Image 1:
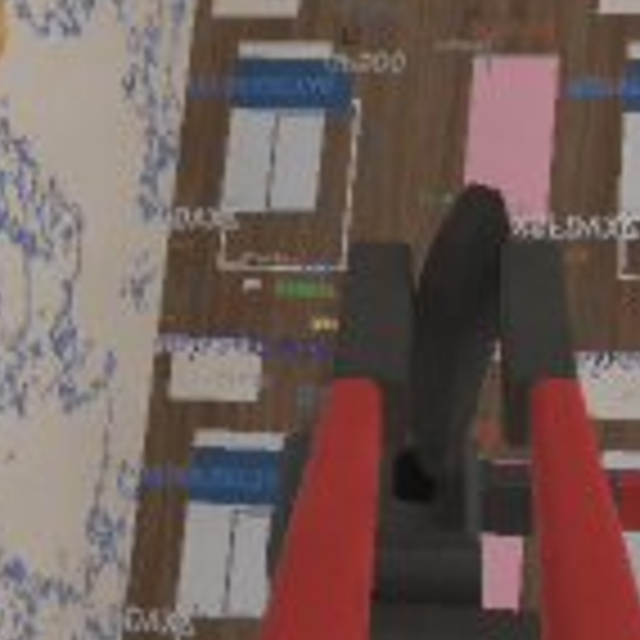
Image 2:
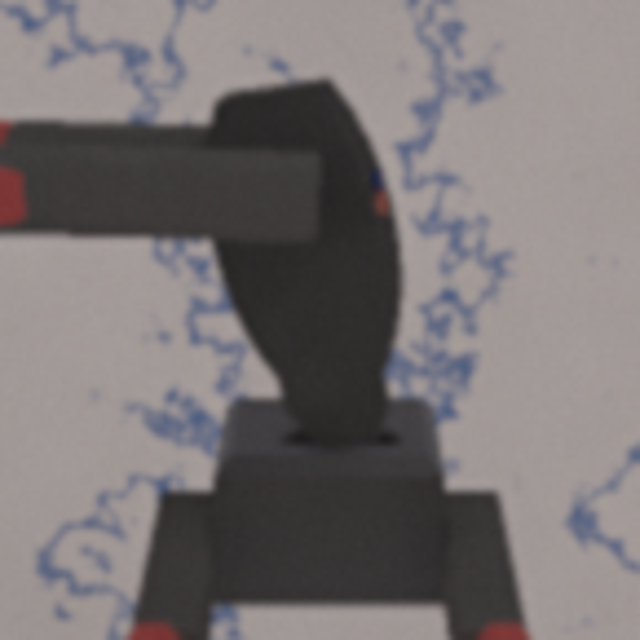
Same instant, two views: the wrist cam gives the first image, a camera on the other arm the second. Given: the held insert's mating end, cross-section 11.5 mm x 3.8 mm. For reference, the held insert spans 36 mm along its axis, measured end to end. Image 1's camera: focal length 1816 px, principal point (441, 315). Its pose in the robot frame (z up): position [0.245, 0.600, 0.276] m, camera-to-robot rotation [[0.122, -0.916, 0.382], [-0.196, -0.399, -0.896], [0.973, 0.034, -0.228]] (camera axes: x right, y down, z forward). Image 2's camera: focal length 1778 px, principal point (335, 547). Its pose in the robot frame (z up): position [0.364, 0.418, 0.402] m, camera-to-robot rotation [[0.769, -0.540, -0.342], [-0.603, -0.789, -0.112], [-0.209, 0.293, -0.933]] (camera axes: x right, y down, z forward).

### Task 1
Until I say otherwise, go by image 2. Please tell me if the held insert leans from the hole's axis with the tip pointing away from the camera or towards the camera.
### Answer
Away

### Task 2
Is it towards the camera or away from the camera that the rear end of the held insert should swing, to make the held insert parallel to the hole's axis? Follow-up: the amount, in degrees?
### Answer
5° away

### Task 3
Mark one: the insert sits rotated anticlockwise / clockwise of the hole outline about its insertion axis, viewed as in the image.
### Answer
clockwise

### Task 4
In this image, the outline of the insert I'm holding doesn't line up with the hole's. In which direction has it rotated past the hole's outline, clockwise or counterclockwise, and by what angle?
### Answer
Clockwise, 20°.

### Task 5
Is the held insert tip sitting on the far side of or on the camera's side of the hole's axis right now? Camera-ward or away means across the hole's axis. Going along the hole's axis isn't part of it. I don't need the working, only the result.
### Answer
Camera's side

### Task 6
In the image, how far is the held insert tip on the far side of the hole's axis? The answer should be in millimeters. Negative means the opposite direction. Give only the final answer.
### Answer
-3.3

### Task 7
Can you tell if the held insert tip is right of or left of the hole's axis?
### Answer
Right

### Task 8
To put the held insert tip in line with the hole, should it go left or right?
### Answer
Left

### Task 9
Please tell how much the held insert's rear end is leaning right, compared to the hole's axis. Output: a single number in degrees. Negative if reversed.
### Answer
-12

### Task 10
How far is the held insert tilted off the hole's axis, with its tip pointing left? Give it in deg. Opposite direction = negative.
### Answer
-12
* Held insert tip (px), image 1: (443, 462)
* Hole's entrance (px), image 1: (415, 472)
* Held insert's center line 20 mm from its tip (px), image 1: (456, 331)
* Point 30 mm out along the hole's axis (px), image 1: (410, 238)
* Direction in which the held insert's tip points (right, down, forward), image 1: [-0.07, 0.76, 0.64]
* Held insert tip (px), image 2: (350, 438)
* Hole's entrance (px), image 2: (341, 436)
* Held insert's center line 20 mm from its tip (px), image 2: (308, 252)
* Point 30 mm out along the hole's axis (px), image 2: (341, 144)
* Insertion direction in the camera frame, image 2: [0.00, 0.93, 0.37]
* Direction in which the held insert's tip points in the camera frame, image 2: [0.21, 0.88, 0.43]
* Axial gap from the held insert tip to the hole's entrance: 0.8 mm
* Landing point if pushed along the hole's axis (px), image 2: (349, 446)
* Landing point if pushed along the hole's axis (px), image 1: (443, 468)
